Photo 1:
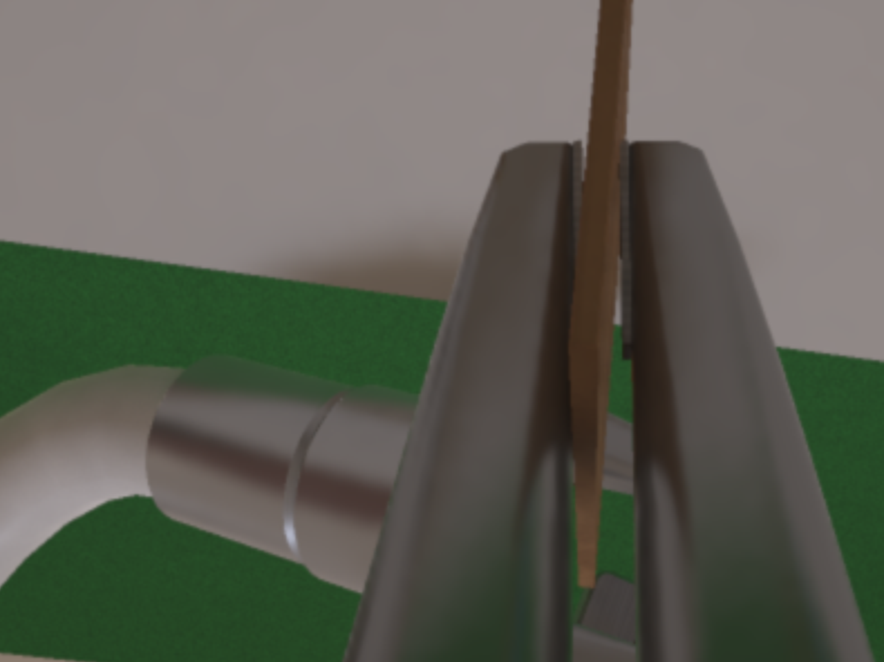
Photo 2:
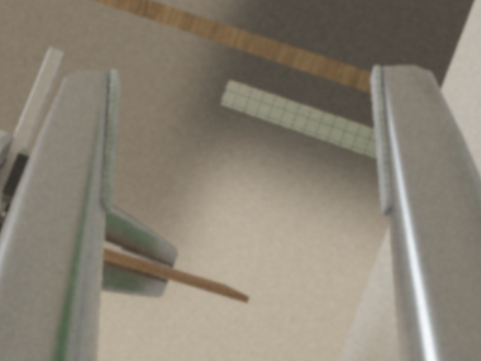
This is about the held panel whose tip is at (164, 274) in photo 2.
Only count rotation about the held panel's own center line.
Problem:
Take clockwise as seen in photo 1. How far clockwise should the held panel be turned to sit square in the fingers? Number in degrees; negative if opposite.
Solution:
-5
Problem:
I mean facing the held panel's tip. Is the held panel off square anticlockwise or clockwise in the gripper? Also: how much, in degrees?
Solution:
5° anticlockwise
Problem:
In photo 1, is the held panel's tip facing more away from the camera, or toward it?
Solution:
away
